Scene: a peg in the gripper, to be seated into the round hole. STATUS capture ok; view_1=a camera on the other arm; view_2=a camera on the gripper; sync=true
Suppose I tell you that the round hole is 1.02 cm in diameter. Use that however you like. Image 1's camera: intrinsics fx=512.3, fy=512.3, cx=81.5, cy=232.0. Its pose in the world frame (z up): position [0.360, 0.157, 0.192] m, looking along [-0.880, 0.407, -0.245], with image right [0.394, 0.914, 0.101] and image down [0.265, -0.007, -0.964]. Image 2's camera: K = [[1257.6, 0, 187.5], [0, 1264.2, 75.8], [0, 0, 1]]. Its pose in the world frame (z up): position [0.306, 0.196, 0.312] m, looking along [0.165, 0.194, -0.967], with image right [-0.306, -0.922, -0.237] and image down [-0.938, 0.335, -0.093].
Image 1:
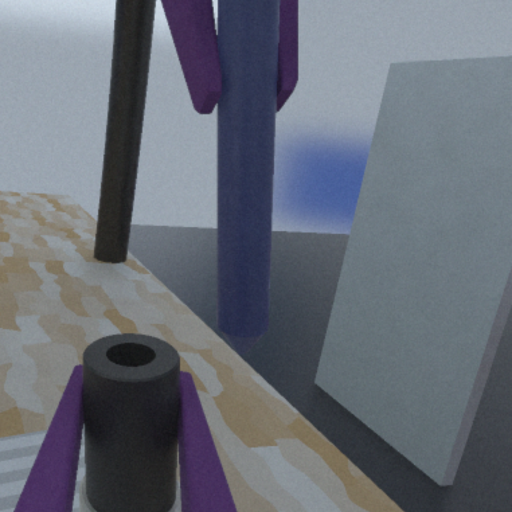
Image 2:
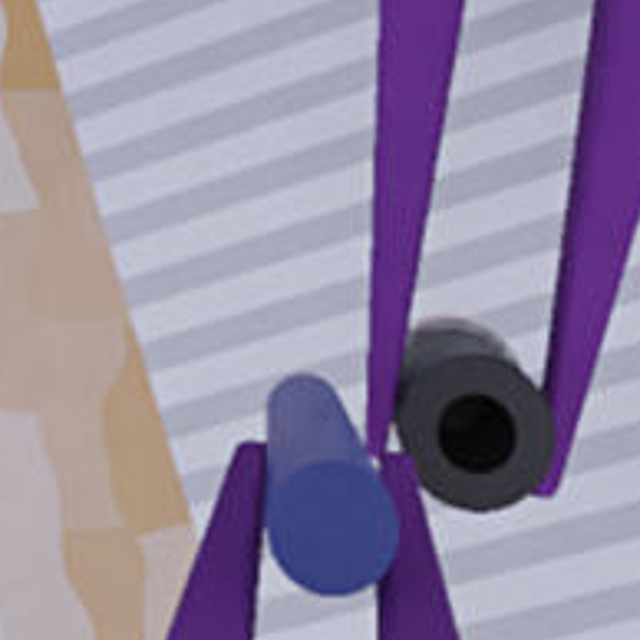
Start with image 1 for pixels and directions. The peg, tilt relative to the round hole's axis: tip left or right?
Right
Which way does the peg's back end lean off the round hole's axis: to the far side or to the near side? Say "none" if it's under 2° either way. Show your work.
If it were straight, the peg would be seen about 63° from end-on
It's seen about 60° from end-on
Its back end leans 63 - 60 = 3° to the near side, so its tip points to the far side
Final answer: Near side
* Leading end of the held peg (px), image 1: (241, 351)
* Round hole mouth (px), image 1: (130, 354)
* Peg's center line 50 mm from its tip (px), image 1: (246, 96)
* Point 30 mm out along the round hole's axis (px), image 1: (131, 211)
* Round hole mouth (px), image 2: (476, 433)
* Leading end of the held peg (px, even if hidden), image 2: (302, 407)
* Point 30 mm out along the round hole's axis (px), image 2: (509, 487)
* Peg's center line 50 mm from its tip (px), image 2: (320, 478)
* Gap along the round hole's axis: 0.7 mm
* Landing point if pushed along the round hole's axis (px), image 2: (302, 406)
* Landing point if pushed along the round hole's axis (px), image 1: (241, 354)
